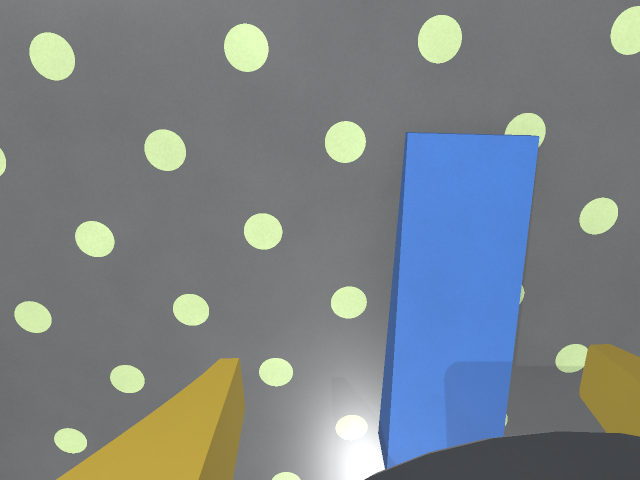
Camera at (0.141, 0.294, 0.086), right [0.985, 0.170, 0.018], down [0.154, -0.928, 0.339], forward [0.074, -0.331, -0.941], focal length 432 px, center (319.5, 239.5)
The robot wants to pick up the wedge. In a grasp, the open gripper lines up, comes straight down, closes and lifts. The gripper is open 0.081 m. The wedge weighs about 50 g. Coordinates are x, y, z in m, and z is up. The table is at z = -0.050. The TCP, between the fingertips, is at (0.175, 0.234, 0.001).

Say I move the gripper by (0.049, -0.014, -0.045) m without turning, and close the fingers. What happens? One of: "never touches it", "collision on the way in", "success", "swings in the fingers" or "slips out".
collision on the way in

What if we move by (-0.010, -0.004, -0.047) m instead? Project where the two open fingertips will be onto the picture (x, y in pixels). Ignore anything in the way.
(231, 297) and (468, 288)

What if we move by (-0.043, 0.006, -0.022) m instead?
(99, 292) and (395, 281)

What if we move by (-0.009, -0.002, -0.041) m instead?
(232, 302) and (480, 293)

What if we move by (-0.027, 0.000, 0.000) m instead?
(127, 367) and (475, 354)

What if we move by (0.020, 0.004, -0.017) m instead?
(326, 340) and (619, 329)

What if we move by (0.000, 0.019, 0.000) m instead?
(251, 313) and (614, 299)

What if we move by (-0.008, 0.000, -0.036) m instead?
(235, 305) and (493, 295)
